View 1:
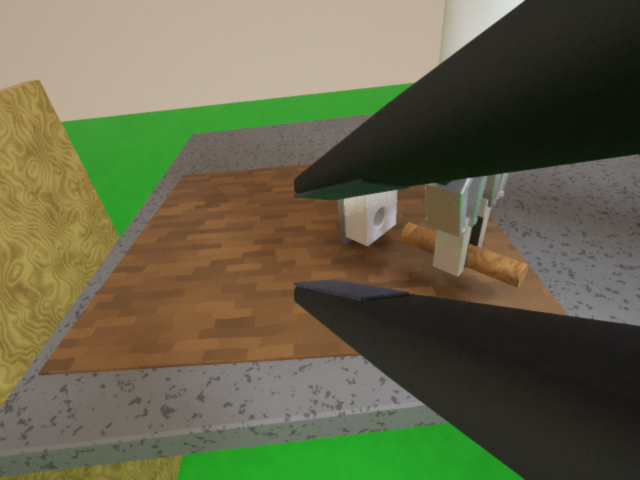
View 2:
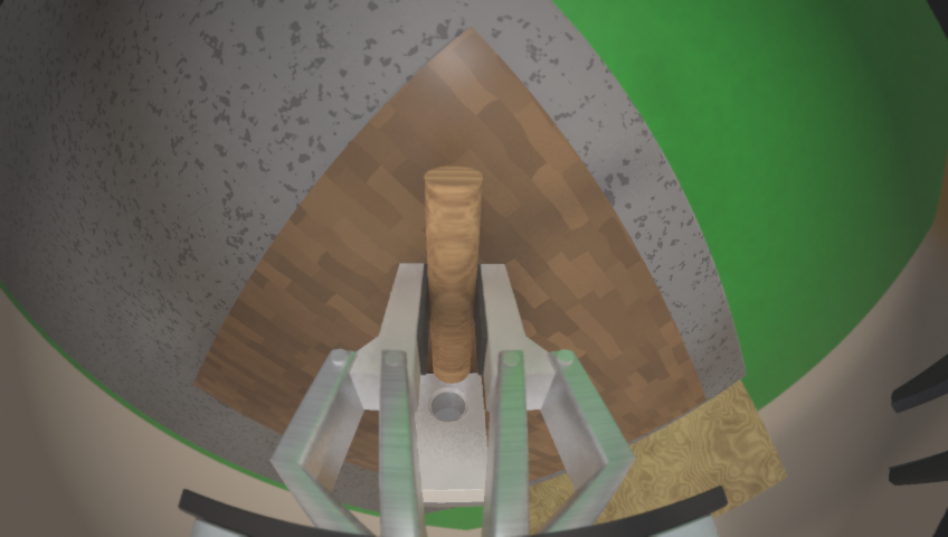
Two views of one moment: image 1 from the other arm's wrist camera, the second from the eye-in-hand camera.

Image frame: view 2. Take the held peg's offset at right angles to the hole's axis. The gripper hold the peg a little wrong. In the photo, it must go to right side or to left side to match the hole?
Left side
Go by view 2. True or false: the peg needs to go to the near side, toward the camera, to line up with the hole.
True
